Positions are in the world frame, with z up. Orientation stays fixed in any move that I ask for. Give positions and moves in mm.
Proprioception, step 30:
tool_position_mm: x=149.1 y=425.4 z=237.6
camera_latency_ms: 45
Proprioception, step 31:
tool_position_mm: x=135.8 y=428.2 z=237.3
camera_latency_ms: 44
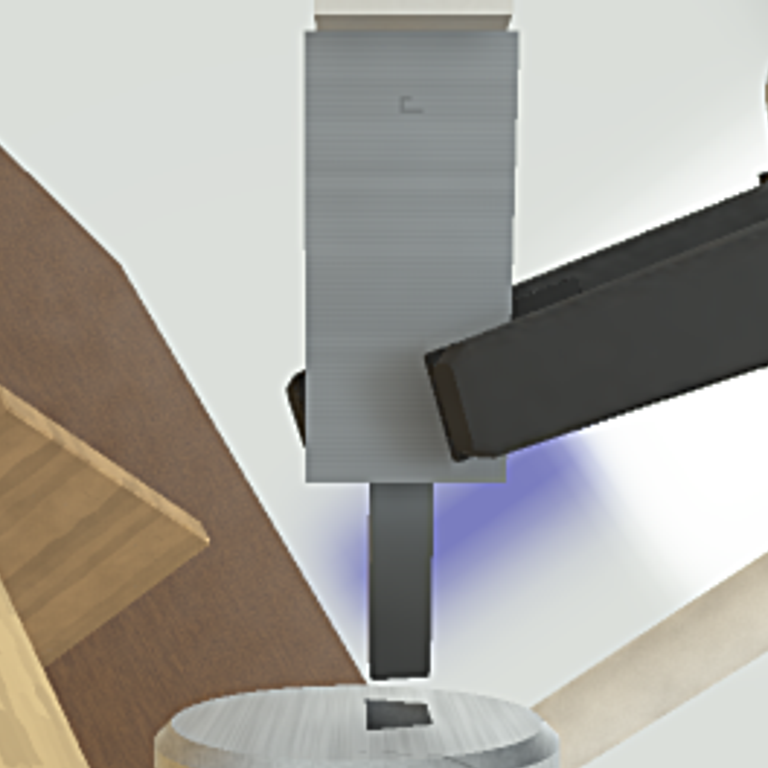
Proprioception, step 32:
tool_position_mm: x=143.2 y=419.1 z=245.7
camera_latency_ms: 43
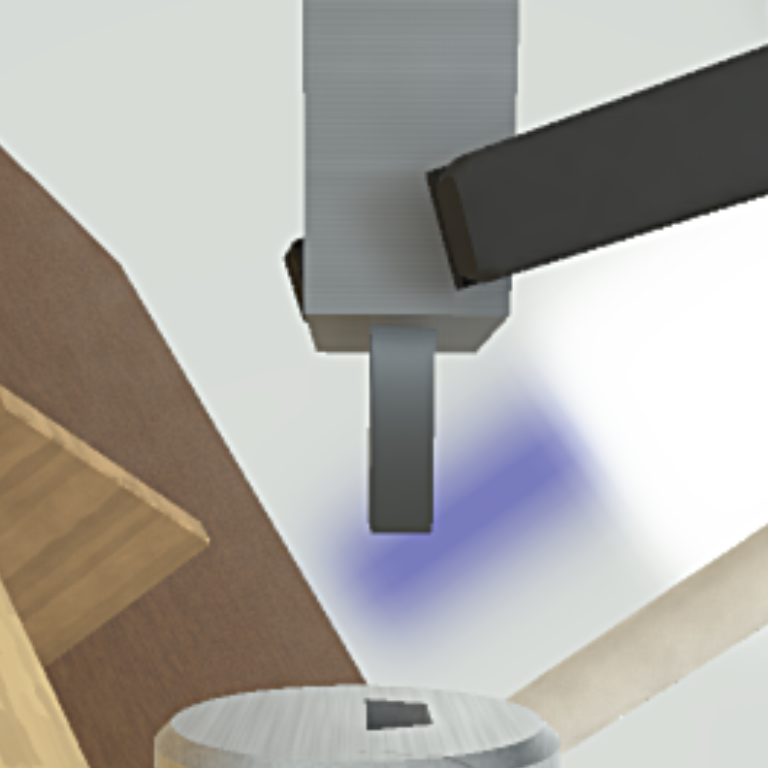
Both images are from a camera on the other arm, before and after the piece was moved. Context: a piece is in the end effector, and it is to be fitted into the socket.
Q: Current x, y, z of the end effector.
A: x=143.2 y=419.1 z=245.7

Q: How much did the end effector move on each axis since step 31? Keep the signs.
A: x=7.4 y=-9.1 z=8.4
